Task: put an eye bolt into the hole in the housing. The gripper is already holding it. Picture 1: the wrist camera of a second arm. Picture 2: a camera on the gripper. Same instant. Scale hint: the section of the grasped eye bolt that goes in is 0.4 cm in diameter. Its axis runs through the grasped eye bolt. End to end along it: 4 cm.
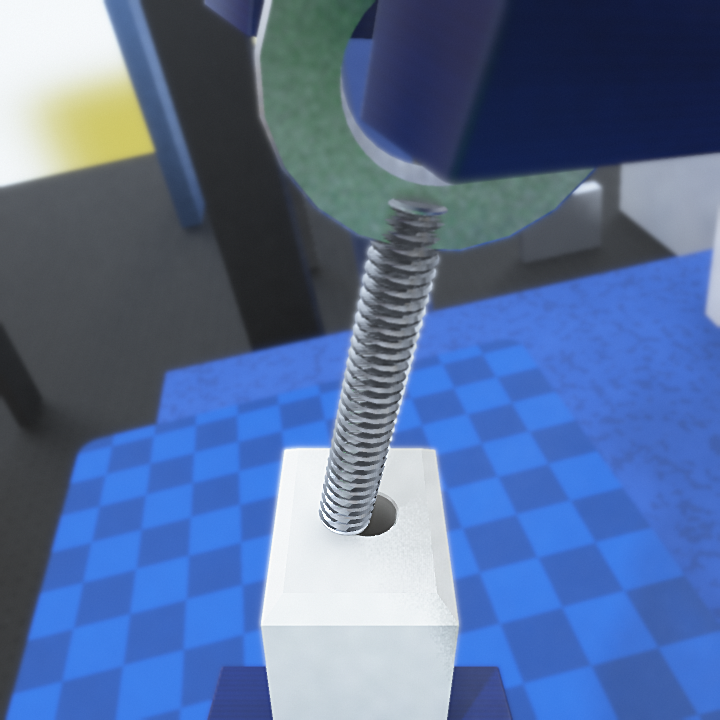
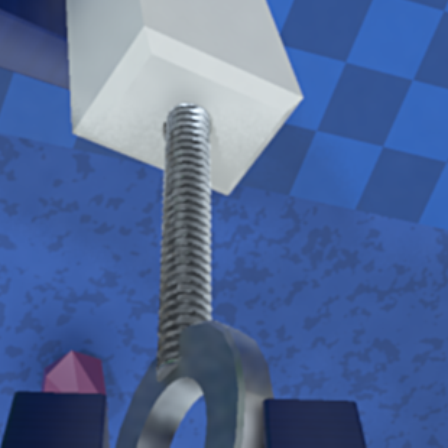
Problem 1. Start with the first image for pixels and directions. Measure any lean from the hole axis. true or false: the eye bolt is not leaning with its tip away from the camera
false

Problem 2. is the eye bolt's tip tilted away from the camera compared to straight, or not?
yes

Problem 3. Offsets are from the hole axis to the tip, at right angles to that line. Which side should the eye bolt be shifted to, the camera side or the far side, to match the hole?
The far side, 1.1 mm.

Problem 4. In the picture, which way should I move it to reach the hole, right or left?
right

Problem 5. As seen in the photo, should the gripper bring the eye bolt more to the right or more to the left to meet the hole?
It should bring it more to the right.

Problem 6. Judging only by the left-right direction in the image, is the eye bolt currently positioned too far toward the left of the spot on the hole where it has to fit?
Yes

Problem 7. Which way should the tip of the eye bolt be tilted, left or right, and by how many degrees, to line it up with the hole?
Right, 9.1 degrees

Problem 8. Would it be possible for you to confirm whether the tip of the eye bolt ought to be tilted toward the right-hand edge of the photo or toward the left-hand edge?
It ought to be tilted toward the right-hand edge.

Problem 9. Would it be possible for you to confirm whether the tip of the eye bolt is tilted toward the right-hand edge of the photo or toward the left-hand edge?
It is tilted toward the left-hand edge.
